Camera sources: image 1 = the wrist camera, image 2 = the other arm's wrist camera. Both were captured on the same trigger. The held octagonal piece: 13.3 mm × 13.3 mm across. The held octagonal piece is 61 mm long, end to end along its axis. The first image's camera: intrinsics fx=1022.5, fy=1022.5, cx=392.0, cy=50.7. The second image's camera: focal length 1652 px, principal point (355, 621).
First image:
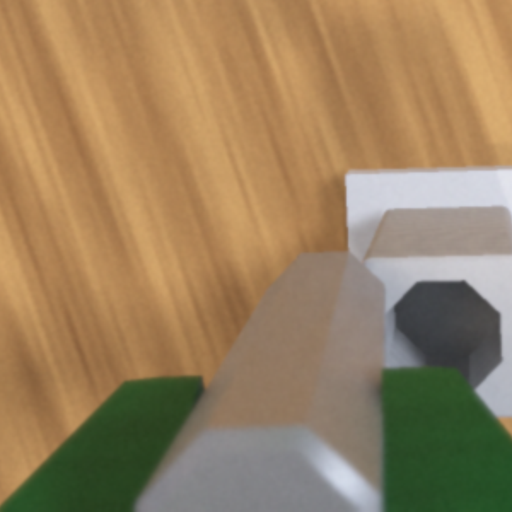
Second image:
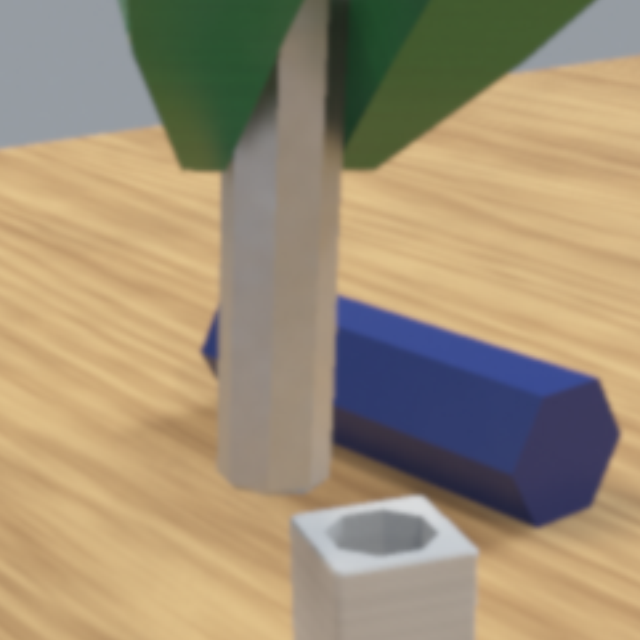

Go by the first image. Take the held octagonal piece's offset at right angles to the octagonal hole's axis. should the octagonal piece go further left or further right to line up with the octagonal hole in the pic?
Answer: further right

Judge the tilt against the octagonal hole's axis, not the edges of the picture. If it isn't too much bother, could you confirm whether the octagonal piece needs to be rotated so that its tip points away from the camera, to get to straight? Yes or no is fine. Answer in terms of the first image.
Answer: No

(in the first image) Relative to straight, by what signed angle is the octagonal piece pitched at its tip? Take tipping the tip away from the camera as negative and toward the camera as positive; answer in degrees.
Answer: -5°

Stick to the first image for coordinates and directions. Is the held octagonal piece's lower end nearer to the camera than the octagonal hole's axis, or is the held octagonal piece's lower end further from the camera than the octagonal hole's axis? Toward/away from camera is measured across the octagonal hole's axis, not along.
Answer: nearer

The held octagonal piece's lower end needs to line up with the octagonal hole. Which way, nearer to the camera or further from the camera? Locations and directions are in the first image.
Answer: further

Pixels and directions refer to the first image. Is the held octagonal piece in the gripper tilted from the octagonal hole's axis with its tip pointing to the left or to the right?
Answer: left
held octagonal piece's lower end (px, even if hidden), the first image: (327, 309)
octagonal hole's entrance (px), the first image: (443, 338)
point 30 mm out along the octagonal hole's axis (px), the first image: (434, 441)
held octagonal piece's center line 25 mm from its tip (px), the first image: (310, 370)
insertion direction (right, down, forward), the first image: [0.08, -0.03, 1.00]
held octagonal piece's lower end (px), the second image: (272, 481)
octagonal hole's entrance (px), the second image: (381, 532)
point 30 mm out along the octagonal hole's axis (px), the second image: (381, 305)
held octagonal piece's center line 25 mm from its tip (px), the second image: (278, 284)
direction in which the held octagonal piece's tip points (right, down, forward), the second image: [-0.05, 0.92, 0.38]
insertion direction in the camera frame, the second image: [0.01, 0.89, 0.46]
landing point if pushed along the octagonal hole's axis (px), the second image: (274, 530)
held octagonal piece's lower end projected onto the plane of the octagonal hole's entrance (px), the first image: (335, 293)
